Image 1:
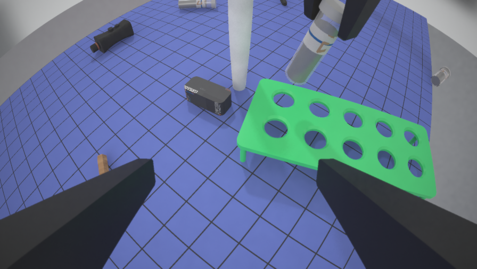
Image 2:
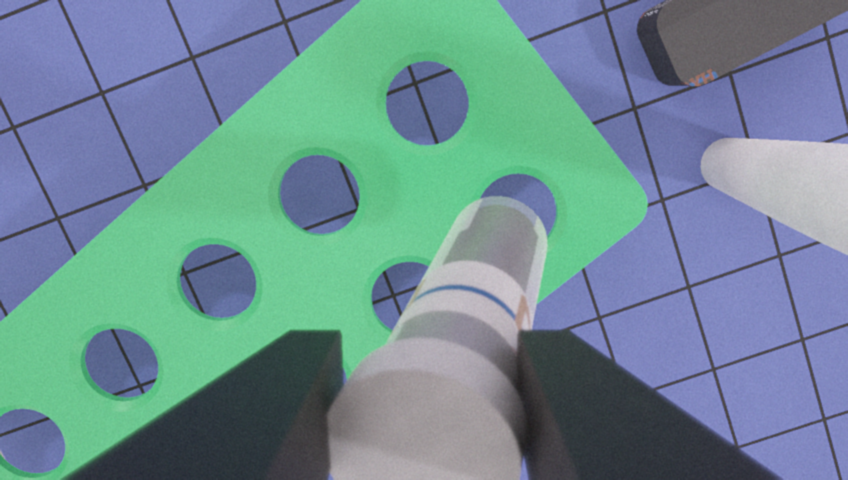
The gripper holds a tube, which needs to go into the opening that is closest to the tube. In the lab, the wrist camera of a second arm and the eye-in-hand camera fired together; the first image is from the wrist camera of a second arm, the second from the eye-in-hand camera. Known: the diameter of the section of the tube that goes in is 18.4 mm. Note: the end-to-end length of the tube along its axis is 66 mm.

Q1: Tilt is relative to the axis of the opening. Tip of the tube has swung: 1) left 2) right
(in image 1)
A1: 1

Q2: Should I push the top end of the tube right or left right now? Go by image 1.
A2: Left

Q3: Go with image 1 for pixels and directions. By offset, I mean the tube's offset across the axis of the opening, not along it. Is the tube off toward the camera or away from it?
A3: toward

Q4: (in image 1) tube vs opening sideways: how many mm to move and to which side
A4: 4.9 mm, left
